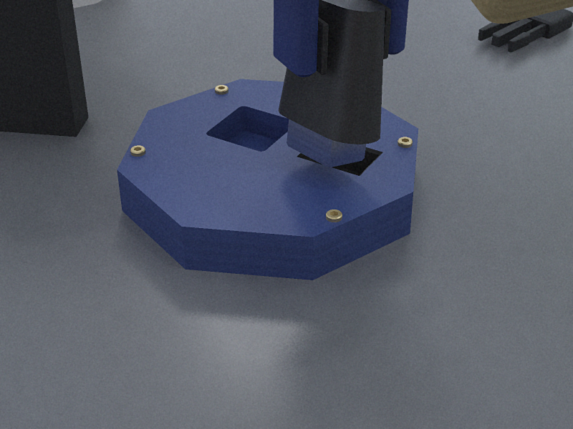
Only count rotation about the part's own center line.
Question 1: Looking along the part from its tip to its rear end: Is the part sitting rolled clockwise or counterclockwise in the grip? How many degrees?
Clockwise, 9.6°
